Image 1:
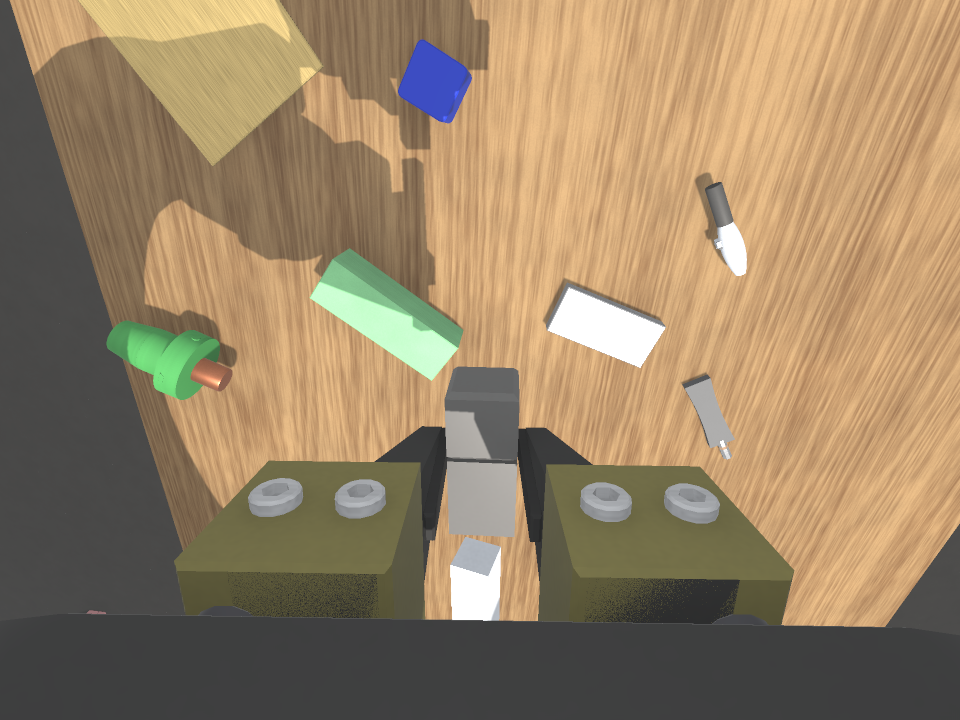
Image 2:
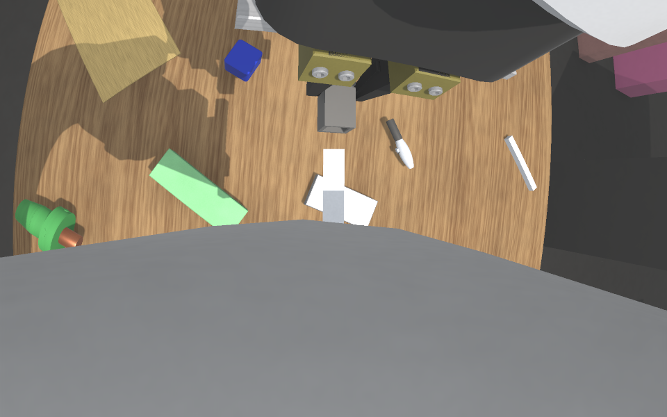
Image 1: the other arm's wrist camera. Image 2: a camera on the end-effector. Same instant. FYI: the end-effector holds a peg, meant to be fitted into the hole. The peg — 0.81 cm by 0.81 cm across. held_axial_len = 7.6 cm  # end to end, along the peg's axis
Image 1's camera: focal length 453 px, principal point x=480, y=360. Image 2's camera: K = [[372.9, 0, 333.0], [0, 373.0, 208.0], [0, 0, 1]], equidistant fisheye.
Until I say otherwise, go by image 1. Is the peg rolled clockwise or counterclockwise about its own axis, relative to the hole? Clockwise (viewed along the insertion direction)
Counterclockwise

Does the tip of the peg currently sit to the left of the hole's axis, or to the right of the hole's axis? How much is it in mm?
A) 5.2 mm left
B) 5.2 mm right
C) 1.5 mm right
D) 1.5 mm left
D

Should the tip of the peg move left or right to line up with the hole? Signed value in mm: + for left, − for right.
-1.5

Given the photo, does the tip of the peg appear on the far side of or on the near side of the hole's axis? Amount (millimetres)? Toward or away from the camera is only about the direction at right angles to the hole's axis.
Near side, 2.5 mm
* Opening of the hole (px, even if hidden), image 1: x=483, y=512
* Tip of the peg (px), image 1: x=476, y=555
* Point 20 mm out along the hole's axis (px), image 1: x=483, y=583
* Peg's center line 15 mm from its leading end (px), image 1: x=476, y=606
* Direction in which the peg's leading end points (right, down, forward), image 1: [0.00, -0.92, -0.39]
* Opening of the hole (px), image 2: x=335, y=129
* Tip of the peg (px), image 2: x=334, y=150
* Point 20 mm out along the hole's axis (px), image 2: x=335, y=179
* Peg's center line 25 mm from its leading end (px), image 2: x=333, y=214
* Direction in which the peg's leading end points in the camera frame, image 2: [0.01, -1.00, 0.00]
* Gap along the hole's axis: 9.0 mm
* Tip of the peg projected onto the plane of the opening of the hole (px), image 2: x=334, y=128
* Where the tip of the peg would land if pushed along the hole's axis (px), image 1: x=476, y=521

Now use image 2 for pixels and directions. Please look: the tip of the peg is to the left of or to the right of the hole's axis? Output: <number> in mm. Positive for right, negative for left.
-0.6

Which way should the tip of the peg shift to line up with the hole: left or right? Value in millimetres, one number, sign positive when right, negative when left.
0.6
